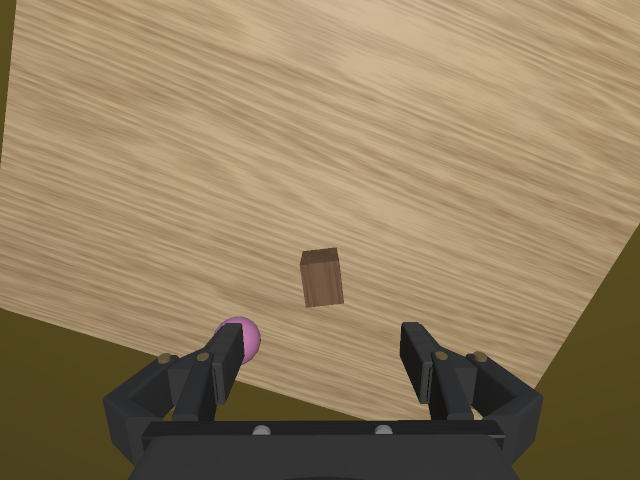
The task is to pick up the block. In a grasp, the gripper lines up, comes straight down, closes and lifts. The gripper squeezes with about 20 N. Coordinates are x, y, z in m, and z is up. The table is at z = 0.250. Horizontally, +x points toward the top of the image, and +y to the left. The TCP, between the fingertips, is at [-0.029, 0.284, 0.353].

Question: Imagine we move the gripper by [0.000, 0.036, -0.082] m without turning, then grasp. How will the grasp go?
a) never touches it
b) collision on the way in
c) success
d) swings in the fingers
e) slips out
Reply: b
